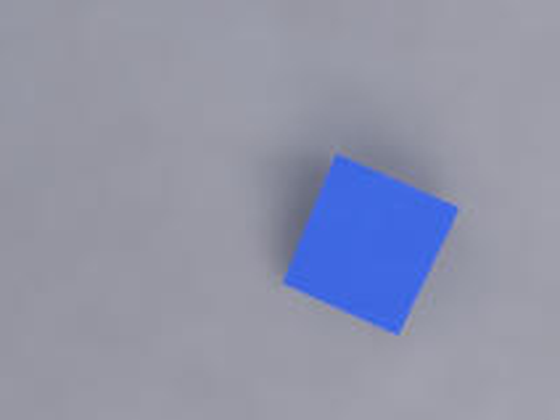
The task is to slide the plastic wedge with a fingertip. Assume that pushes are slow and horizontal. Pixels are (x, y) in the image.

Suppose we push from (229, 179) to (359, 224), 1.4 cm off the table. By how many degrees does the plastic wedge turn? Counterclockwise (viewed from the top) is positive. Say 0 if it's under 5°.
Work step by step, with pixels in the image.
In the image, it goes mostly right.
The center of mass is at (374, 230).
The push's line passes through the center of mass.
Pushing right, through the center of mass, slides it with almost no turn.
Answer: 0
